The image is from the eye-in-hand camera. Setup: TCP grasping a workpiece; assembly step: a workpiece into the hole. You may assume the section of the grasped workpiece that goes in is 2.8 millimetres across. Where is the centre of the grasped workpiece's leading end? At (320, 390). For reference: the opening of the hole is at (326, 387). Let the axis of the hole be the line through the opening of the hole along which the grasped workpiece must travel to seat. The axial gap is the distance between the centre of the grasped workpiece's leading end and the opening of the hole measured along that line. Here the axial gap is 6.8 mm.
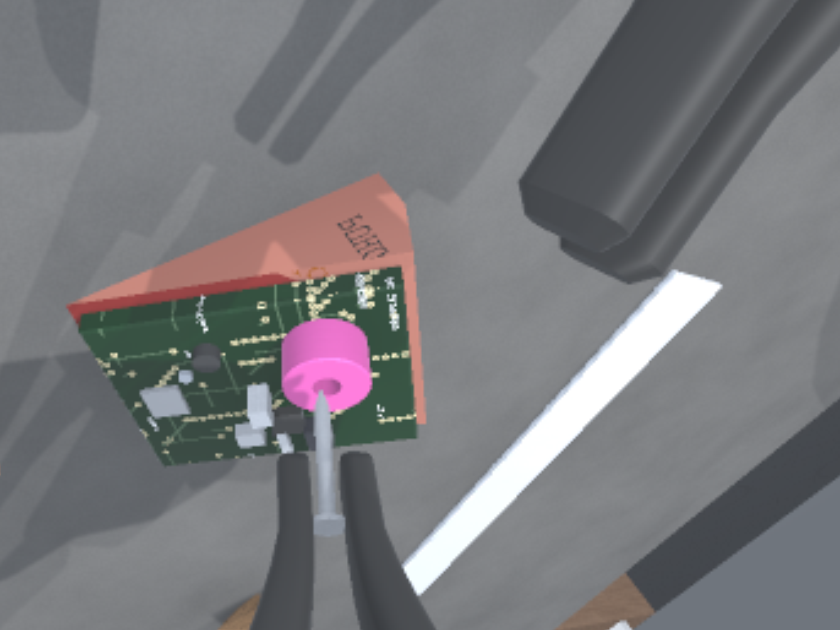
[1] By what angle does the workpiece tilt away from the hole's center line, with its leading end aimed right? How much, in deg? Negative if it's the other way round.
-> 0
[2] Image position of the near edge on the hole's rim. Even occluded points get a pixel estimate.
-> (326, 378)
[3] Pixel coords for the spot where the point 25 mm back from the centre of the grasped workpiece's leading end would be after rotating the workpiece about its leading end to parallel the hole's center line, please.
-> (327, 513)
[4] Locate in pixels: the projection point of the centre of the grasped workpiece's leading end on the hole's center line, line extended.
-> (328, 415)
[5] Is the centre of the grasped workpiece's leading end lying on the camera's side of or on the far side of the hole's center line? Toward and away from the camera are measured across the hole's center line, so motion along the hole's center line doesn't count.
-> Camera's side
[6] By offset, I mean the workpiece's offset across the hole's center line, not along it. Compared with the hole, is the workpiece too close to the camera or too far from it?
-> Too close
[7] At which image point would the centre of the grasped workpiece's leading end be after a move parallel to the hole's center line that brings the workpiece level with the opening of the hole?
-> (319, 361)
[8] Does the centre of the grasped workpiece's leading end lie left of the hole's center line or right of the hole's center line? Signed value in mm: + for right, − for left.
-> -1
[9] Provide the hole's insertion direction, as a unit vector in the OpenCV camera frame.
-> [0.00, -0.79, 0.61]
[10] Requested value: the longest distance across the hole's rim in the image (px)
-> 29 px
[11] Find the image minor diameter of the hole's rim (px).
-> 17 px
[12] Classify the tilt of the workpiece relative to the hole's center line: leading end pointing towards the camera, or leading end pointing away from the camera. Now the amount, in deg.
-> 0 degrees
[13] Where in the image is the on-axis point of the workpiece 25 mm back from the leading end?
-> (327, 513)
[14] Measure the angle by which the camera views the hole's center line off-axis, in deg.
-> 53 degrees
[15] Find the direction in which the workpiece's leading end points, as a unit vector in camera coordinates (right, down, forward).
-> [0.00, -0.79, 0.61]
